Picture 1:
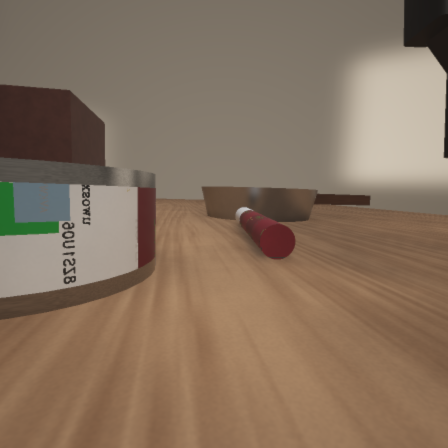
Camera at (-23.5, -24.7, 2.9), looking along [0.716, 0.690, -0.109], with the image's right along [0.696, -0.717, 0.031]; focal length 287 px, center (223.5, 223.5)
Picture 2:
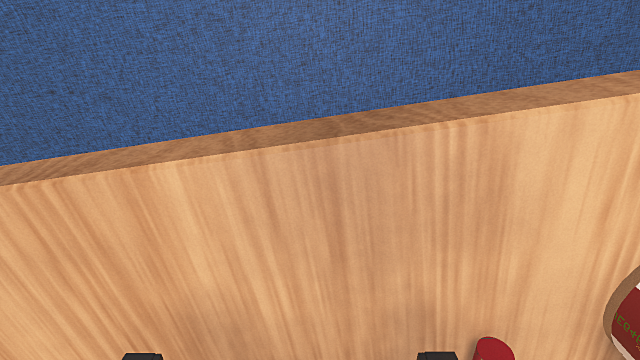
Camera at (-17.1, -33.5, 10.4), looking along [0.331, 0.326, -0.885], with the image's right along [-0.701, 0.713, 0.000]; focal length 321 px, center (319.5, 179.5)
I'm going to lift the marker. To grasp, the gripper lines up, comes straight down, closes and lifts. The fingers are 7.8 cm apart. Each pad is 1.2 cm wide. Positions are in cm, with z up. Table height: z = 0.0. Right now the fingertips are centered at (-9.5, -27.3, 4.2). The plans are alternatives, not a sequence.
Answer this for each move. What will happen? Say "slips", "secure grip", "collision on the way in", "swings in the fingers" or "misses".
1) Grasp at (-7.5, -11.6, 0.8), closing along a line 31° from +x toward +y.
collision on the way in
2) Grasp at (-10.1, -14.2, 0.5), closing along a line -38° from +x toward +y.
secure grip
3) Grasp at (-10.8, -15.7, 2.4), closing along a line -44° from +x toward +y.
misses
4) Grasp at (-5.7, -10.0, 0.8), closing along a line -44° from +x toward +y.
secure grip
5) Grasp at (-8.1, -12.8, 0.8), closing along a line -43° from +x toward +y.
secure grip
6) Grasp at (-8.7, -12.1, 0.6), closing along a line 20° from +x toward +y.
collision on the way in
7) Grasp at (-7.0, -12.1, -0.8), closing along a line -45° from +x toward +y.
collision on the way in
